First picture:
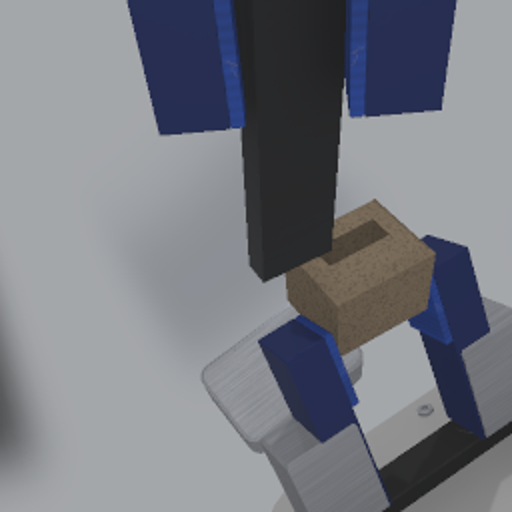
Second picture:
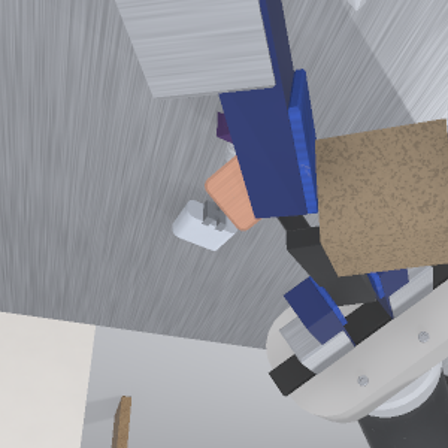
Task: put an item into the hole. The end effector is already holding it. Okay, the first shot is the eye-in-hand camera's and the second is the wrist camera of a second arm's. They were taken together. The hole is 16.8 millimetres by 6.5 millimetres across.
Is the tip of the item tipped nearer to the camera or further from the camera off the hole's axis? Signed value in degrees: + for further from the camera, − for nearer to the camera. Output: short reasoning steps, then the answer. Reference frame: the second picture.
Tip at (312, 235)
50 mm back along its center line: (349, 287)
If it were straight, that would be at (342, 291)
The difference has a component of 1.0 px further from the camera
At about 2.51 px/mm, that's 1.0 / 2.51 = 0.4 mm
Its back end leans asin(0.4 / 50) = 0° that way
So: 0
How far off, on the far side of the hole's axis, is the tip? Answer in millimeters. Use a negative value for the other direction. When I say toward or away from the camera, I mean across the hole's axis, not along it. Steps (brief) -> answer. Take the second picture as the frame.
The second picture: tip at (312, 235), hole at (388, 232)
The first picture: tip at (290, 259), hole at (351, 242)
Let g be the gap along the axis, d the offset away from the second picture's camera, and s the offset to the right in the second picture
s ≈ -18.7 mm
In the second picture it looks -3.9 mm out along the axis: 0.42 g - 0.89 d - 0.16 s = -3.9
In the first picture it looks -3.3 mm out along the axis: 0.7 g - 0.67 d + 0.26 s = -3.3
Solving: g = 17.6 mm, d = 16.0 mm
So: 16.0
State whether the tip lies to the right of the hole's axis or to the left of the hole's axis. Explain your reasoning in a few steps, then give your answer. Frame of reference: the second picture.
Tip at (312, 235), hole at (388, 232)
Gap along the axis ≈ 17.0 mm
Pushed straight in, it lands at (297, 207)
Its miss has a component of 76.4 px to the left
Scale that way ≈ 4.08 px/mm
Offset = 76.4 / 4.08 = 18.7 mm
So: Left
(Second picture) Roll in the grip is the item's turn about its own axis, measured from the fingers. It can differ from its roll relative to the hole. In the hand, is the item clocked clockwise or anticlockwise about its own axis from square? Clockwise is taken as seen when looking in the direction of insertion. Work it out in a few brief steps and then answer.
Across its tip, its midline runs from (285, 240) to (339, 231)
Square in the fingers, that would run from (290, 253) to (334, 218)
So it's rolled about 31° anticlockwise
So: Anticlockwise
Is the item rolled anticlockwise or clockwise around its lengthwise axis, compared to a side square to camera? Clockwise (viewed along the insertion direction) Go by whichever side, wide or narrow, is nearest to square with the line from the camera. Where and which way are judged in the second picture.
Anticlockwise
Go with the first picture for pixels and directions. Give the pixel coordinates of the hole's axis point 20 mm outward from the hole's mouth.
(353, 174)
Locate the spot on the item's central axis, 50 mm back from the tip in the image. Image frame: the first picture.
(292, 13)
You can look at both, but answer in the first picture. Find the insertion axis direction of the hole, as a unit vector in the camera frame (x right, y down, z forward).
[0.13, 0.59, 0.79]
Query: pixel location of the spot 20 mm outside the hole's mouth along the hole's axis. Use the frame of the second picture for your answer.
(394, 263)
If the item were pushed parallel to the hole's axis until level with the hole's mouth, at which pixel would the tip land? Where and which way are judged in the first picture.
(294, 312)
